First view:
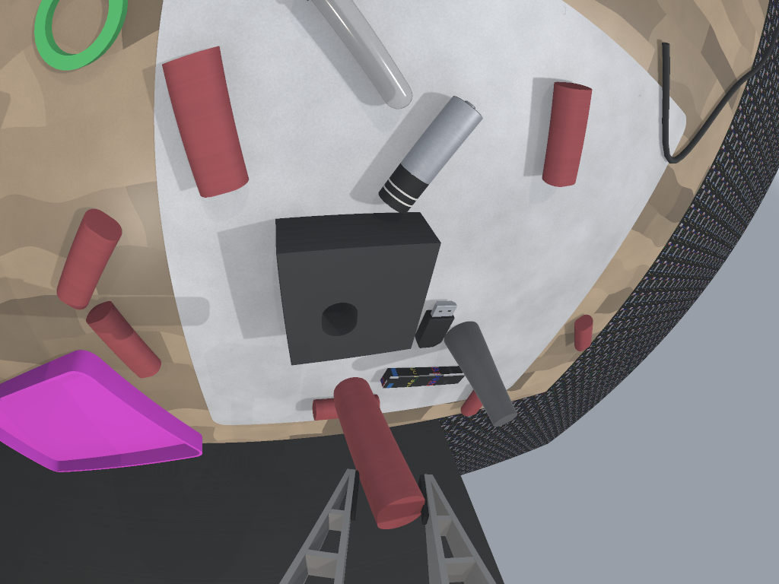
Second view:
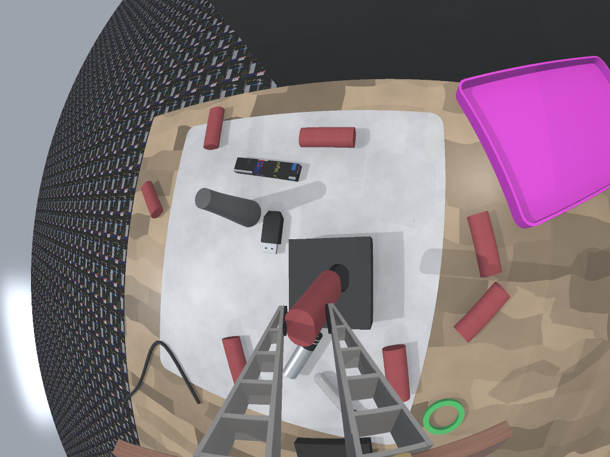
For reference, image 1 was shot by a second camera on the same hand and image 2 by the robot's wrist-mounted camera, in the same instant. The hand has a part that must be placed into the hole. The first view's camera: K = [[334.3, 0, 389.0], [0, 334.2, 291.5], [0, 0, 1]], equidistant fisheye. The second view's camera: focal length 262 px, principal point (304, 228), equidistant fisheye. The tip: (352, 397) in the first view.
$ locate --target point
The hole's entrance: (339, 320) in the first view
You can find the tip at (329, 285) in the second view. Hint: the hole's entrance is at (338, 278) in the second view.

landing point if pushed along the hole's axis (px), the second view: (342, 280)
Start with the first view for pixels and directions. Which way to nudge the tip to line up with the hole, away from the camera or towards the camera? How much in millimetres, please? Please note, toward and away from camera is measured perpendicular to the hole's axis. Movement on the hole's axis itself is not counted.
1.9 mm away
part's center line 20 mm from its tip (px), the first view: (368, 437)
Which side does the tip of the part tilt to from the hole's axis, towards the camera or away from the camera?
away
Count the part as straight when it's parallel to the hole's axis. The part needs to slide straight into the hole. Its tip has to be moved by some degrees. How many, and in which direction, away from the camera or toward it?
17 degrees, toward the camera.
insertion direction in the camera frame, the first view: [-0.28, -0.68, 0.68]
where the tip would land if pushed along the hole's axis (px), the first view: (333, 318)
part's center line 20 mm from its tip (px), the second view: (320, 299)
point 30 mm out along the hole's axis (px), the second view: (328, 281)
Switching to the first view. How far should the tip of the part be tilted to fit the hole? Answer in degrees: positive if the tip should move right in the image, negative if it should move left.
+5°
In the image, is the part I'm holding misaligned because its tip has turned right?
No
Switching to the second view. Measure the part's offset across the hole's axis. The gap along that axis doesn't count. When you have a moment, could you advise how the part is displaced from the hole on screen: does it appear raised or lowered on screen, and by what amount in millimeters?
Lowered, 1.5 mm
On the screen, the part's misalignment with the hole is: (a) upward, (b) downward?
(b) downward
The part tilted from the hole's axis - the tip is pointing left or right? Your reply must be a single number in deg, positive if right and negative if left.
+2
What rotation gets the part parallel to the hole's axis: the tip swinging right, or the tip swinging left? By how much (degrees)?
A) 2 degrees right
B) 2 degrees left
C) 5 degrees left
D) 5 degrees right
B
